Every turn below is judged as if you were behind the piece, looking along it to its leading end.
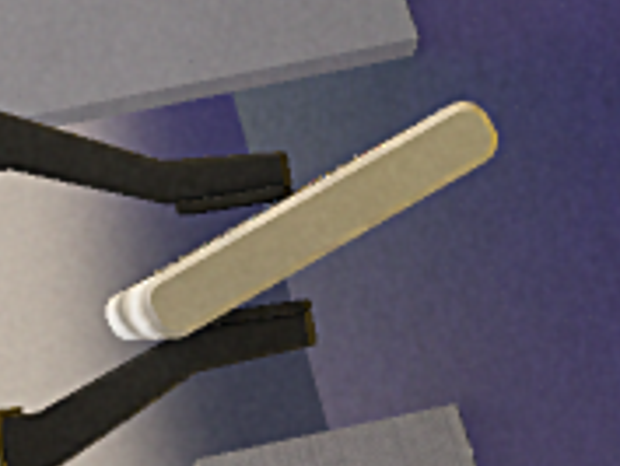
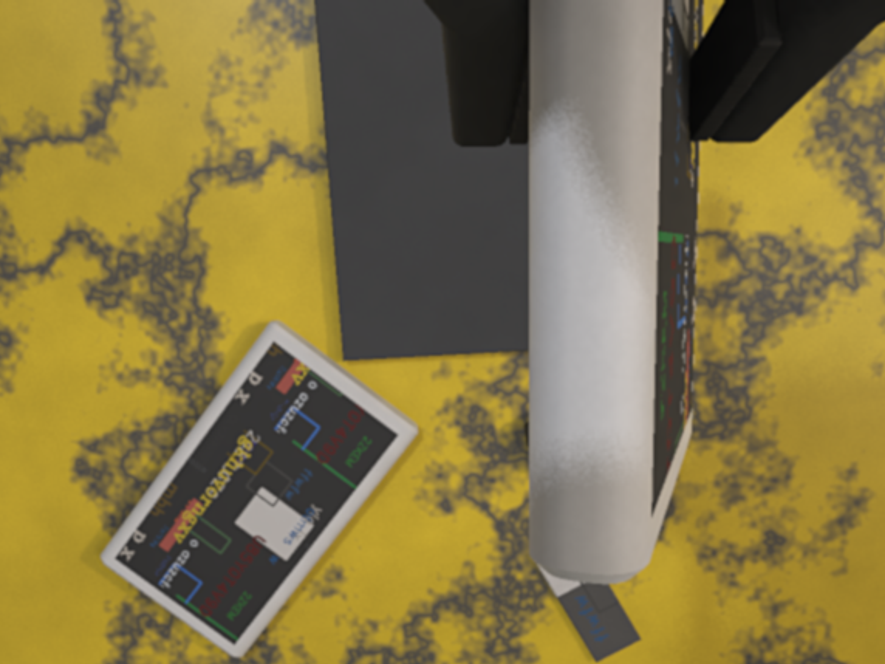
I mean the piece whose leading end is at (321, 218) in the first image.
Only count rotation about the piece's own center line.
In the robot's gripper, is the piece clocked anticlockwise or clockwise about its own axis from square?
clockwise

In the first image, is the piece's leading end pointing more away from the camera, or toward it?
toward
